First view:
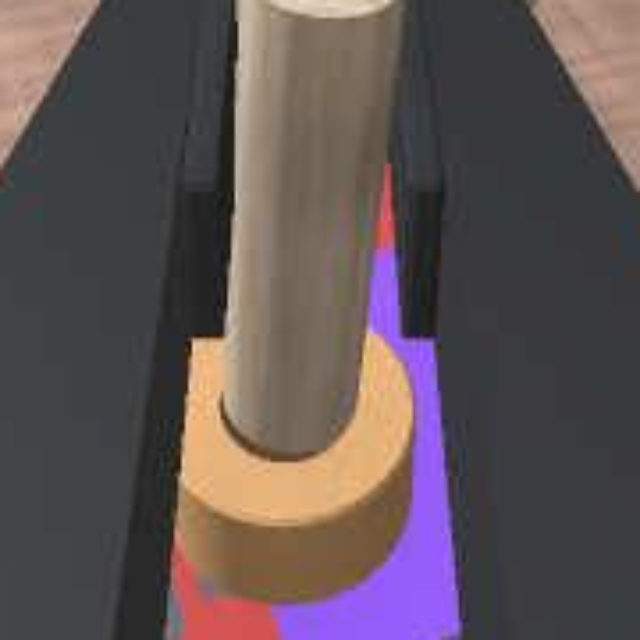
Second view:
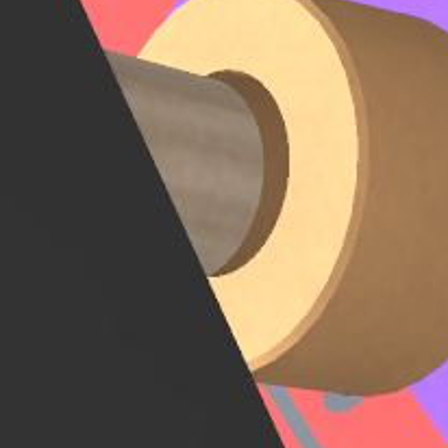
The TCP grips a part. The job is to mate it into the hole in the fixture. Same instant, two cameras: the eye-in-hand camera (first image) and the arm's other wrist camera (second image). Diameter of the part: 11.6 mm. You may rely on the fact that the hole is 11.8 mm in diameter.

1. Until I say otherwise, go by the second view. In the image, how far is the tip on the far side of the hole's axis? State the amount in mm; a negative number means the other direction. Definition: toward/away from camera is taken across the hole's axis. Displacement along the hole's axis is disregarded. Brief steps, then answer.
The second view: tip at (187, 179), hole at (216, 172)
The first view: tip at (290, 392), hole at (287, 402)
Let g be the gap along the axis, d the offset away from the second view's camera, and s the offset downward in the second view
s ≈ 0.7 mm
In the second view it looks 1.5 mm out along the axis: 0.77 g + 0.64 d = 1.5
In the first view it looks 0.3 mm across the axis (right is positive): -0.79 d - 0.62 s = 0.3
Solving: g = 2.7 mm, d = -0.9 mm
Answer: -0.9

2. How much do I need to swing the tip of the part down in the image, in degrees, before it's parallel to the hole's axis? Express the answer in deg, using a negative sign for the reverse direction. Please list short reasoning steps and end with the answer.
Tip at (187, 179)
10 mm back along its center line: (46, 146)
If it were straight, that would be at (39, 152)
The difference has a component of 7.1 px up in the image
At about 18.92 px/mm, that's 7.1 / 18.92 = 0.4 mm
Its rear end leans asin(0.4 / 10) = 2° that way, so its tip points down in the image
Answer: -2

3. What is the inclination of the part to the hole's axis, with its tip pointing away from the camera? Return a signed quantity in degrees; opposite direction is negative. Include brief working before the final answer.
Tip at (187, 179)
10 mm back along its center line: (46, 146)
If it were straight, that would be at (39, 152)
The difference has a component of 5.4 px toward the camera
At about 10.82 px/mm, that's 5.4 / 10.82 = 0.5 mm
Its rear end leans asin(0.5 / 10) = 3° that way, so its tip points away from the camera
Answer: 3

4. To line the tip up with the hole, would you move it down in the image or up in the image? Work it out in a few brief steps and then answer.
Tip at (187, 179), hole at (216, 172)
Gap along the axis ≈ 2.7 mm
Pushed straight in, it lands at (225, 186)
Its miss has a component of 12.7 px down in the image
Scale that way ≈ 17.8 px/mm
Offset = 12.7 / 17.8 = 0.7 mm
Answer: Up
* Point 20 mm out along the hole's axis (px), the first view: (284, 235)
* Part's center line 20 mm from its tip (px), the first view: (304, 221)
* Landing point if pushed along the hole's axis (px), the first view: (290, 413)
